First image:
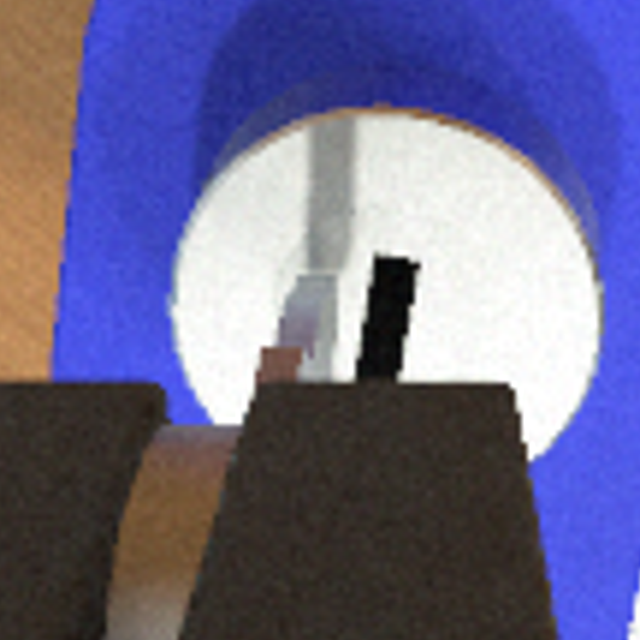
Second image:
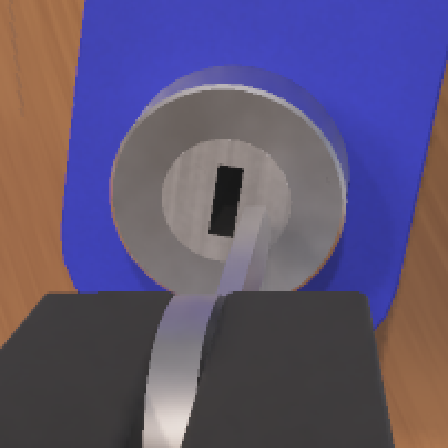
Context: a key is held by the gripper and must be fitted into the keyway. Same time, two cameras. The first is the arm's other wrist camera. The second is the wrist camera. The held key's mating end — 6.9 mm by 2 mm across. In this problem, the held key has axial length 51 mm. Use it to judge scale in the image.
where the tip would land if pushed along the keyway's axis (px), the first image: (321, 280)
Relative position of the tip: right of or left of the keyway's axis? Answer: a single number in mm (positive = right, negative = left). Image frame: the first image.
-4
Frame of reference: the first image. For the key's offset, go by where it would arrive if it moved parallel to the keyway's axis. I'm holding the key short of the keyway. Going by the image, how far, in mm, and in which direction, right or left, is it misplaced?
4 mm, left
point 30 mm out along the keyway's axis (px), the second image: (175, 337)
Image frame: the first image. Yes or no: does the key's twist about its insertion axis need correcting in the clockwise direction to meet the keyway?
Yes
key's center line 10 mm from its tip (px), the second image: (248, 269)
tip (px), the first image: (318, 292)
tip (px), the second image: (259, 229)
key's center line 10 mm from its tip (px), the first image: (297, 369)
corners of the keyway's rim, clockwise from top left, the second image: (218, 163), (244, 168), (233, 238), (208, 233)
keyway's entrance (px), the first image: (386, 320)
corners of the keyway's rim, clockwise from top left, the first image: (374, 252), (421, 260), (399, 385), (353, 377)
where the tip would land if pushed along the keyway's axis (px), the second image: (261, 223)
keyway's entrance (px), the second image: (225, 201)
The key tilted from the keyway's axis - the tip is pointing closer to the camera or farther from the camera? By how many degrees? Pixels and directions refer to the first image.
0 deg
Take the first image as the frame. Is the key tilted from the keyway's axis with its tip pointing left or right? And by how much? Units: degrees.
0 deg
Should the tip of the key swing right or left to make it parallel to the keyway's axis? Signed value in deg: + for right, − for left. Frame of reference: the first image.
0
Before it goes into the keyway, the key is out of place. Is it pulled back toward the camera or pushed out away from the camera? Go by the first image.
Pulled back
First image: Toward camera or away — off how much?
1 mm toward the camera.
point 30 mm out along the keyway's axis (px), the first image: (335, 600)
